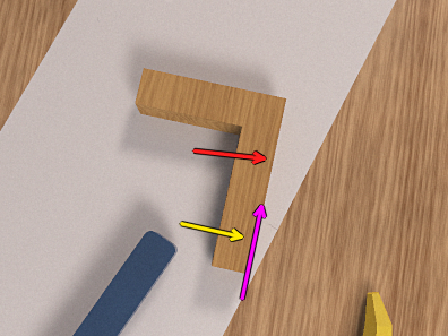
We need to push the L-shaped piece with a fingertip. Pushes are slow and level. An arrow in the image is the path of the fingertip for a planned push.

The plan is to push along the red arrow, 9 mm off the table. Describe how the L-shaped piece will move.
It slides along with almost no turn.

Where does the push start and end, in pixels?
From (194, 150) to (263, 158)
